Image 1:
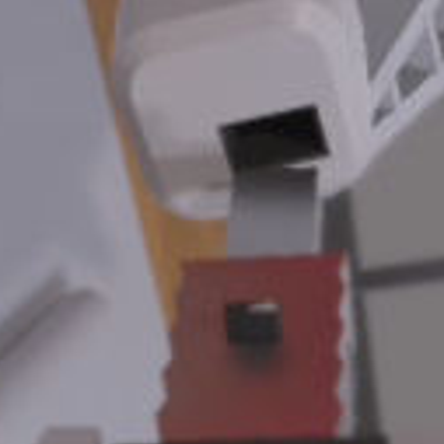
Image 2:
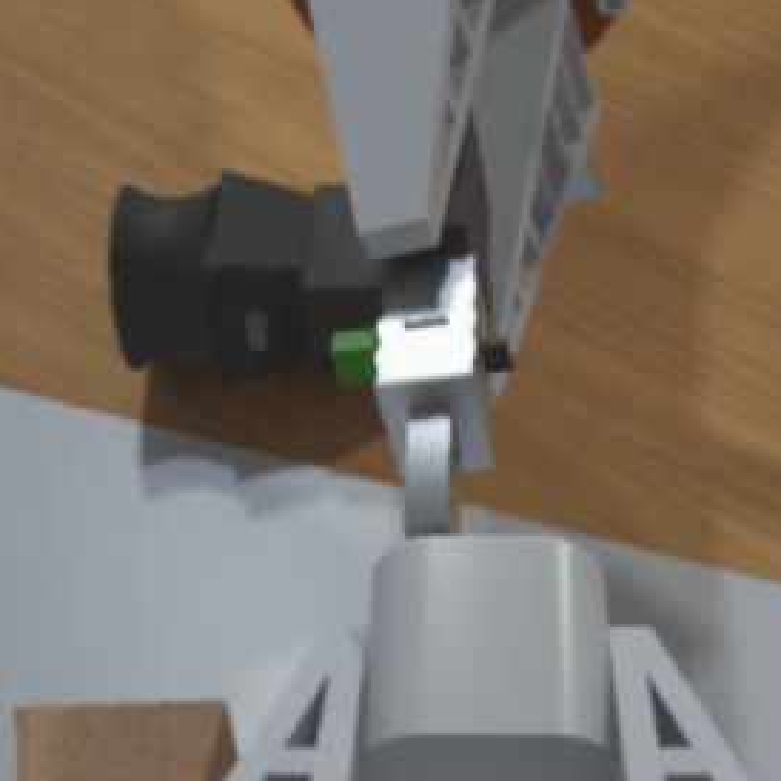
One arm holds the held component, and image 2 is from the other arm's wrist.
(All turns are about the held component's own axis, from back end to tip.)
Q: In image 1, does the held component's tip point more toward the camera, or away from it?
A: Away
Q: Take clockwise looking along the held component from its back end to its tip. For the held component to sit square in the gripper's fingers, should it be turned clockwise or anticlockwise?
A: Clockwise
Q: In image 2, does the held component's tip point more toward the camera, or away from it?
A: Toward
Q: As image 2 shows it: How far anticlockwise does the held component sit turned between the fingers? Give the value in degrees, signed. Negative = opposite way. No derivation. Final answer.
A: -7
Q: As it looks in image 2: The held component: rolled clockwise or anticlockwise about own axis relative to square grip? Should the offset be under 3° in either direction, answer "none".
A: Clockwise
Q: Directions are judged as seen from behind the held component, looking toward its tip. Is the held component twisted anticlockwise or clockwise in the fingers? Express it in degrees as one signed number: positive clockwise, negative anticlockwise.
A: -7
